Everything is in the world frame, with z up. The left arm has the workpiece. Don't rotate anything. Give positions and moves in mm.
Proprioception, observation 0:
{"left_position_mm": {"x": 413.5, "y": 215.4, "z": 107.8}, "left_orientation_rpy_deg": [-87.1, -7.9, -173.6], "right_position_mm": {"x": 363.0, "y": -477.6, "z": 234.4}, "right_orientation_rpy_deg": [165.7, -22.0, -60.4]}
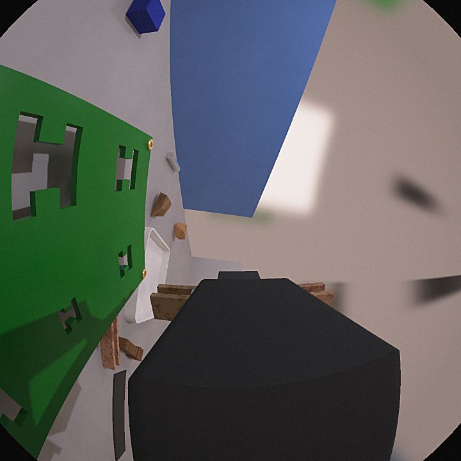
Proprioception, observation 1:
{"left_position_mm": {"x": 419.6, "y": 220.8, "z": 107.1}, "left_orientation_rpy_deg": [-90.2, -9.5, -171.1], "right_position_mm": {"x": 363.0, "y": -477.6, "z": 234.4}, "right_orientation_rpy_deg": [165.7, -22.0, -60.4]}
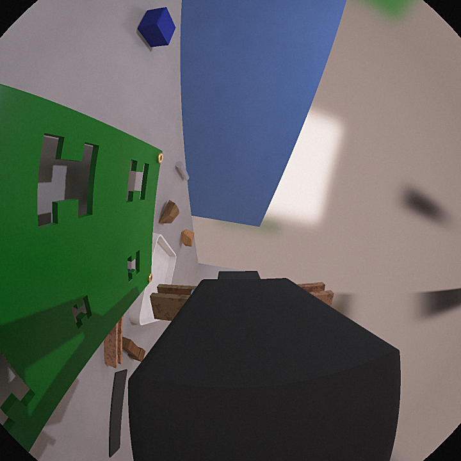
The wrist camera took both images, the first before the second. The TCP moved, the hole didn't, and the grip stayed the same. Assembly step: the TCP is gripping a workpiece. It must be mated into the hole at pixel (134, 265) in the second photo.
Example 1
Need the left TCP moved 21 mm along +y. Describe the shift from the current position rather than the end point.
{"x": 0.0, "y": 21.0, "z": 0.0}
